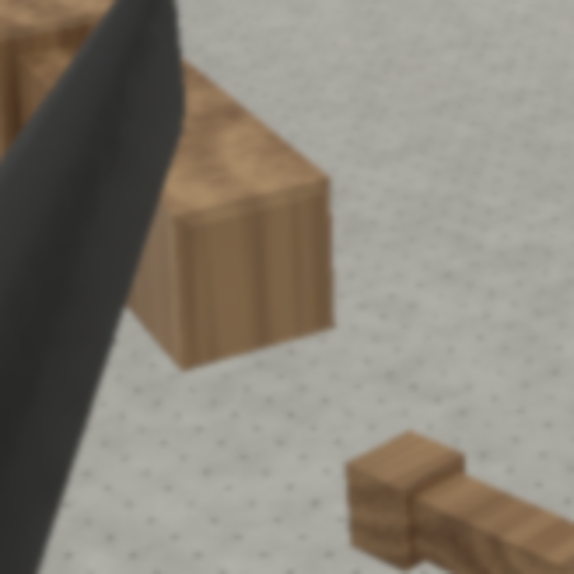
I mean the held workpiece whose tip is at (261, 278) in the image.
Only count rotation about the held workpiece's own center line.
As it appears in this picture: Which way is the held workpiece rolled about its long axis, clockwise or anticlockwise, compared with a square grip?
Clockwise
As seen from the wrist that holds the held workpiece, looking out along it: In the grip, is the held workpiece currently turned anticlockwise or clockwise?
Anticlockwise
